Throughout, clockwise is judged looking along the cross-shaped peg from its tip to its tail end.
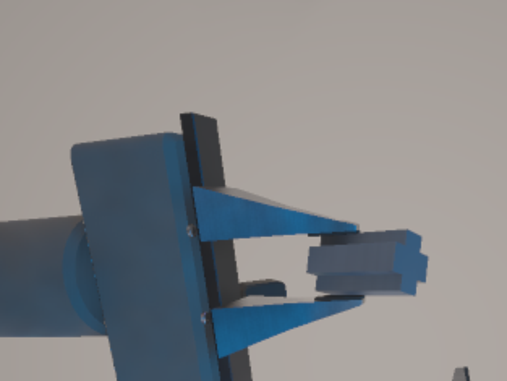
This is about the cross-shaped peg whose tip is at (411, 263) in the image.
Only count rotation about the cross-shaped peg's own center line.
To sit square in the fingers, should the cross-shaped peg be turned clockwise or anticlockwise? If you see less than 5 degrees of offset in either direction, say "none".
anticlockwise

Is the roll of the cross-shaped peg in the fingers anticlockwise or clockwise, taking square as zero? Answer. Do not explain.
clockwise
